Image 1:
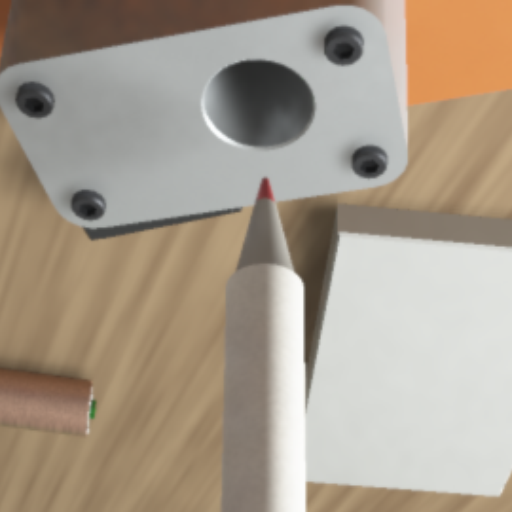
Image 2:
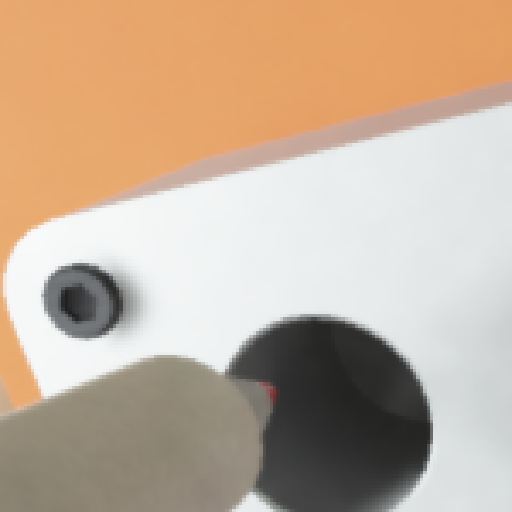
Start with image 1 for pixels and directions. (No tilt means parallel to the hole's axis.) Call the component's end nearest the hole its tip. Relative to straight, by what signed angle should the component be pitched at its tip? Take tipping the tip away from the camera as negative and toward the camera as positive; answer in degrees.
-3.0°
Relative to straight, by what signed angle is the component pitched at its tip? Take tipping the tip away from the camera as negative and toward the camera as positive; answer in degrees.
+3.0°
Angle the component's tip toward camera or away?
away
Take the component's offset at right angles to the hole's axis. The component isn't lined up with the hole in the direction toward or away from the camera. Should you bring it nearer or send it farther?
Nearer
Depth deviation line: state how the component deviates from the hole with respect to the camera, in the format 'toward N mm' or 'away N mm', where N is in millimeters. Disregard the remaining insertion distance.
away 4.2 mm
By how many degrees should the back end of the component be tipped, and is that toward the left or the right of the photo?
2.1°, toward the left.
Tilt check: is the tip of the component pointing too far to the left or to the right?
left
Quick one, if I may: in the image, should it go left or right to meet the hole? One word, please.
left
